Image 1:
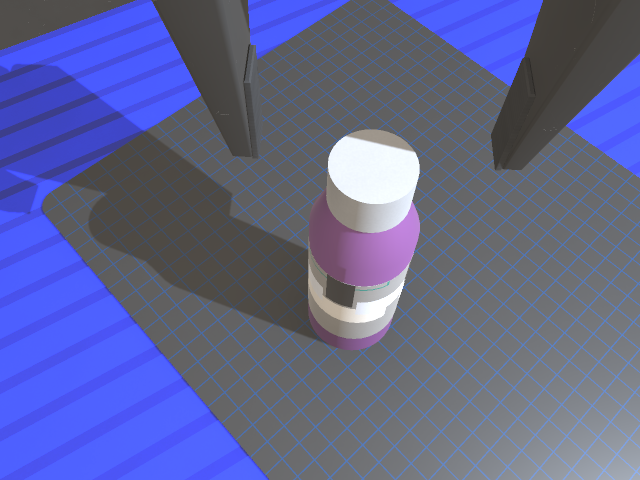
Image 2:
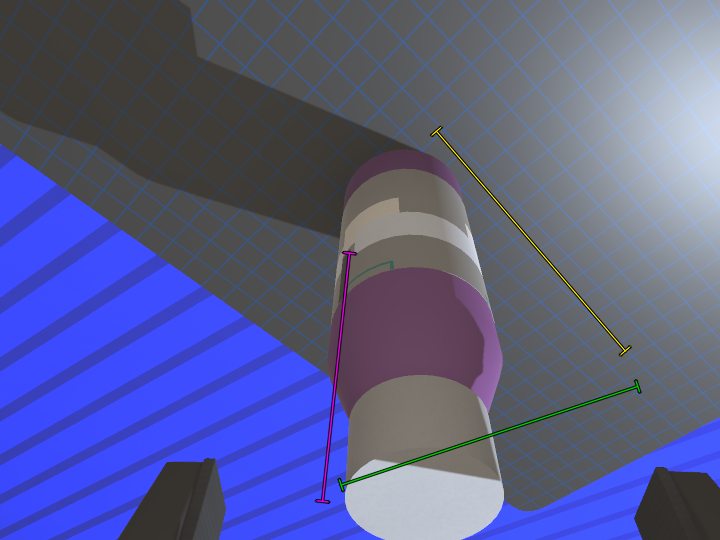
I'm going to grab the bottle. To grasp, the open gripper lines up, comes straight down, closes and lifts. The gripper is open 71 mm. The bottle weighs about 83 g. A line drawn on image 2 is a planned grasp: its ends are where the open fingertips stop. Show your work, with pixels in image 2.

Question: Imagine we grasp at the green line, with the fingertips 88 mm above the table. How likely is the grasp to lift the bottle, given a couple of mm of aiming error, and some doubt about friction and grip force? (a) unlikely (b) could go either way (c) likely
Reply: Open fingertips: [341, 484] and [637, 386]
Way in: clear.
The fingers overlap it by 25 mm from their tips.
They only catch its edge, so the first finger pushes it aside.
Answer: a
